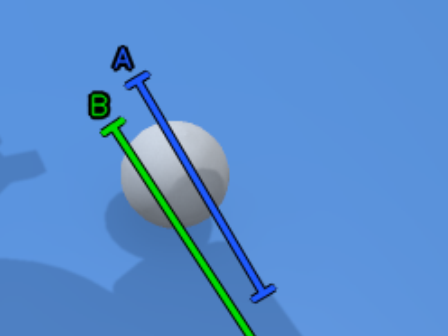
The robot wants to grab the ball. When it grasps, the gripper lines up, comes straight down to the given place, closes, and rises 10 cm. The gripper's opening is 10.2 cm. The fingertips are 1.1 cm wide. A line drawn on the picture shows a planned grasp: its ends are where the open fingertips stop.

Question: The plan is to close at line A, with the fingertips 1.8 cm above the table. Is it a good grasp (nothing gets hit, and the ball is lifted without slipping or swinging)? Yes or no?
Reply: Yes
